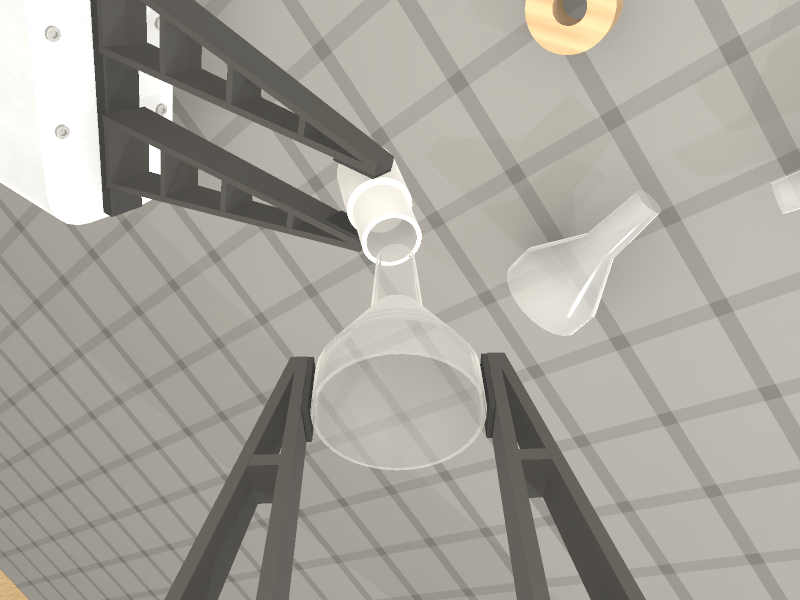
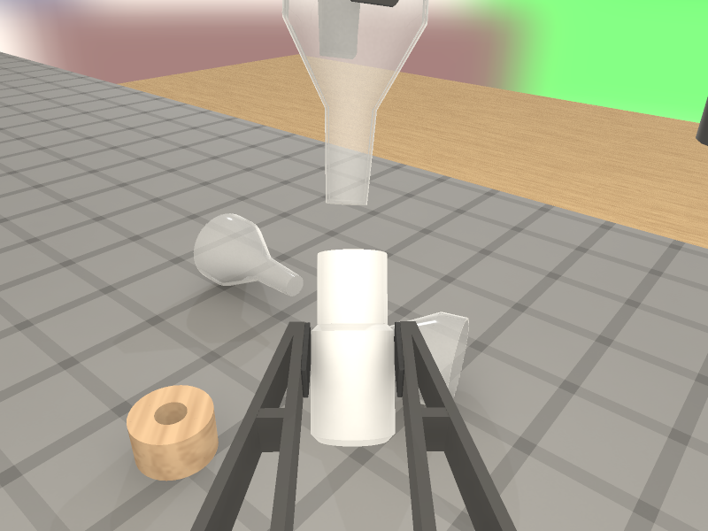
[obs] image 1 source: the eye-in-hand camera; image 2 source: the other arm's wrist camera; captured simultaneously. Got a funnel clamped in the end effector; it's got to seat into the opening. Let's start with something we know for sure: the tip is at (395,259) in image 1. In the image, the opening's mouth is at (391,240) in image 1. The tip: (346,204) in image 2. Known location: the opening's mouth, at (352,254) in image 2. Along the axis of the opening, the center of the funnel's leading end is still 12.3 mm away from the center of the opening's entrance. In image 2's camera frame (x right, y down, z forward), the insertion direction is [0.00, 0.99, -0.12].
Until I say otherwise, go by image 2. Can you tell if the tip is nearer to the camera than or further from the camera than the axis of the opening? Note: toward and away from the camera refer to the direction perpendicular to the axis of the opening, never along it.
nearer
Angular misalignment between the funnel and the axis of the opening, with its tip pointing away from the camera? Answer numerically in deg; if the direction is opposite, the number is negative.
+10.3
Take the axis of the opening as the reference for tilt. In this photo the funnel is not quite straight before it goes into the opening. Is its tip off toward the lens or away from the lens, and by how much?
Away from the lens, 10.3°
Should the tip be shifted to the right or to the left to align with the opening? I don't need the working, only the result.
right
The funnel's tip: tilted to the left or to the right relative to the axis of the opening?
left
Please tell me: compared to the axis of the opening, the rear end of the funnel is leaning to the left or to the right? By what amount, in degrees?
right, 2.9 deg
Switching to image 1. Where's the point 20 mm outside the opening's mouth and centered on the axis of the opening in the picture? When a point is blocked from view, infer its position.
(406,281)
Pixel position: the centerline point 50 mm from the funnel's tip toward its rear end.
(398,399)
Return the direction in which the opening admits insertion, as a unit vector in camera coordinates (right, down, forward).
[-0.20, -0.60, 0.78]
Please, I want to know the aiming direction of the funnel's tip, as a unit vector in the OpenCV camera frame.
[-0.02, -0.62, 0.78]
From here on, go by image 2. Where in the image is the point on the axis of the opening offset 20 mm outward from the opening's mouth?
(351,175)
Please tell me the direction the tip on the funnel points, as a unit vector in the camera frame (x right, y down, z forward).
[-0.05, 1.00, 0.06]
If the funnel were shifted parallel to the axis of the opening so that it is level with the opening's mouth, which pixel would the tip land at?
(346,253)
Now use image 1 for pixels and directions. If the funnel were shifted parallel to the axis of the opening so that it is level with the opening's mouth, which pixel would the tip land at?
(387,235)
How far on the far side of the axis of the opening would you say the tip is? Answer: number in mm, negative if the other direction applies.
-2.0
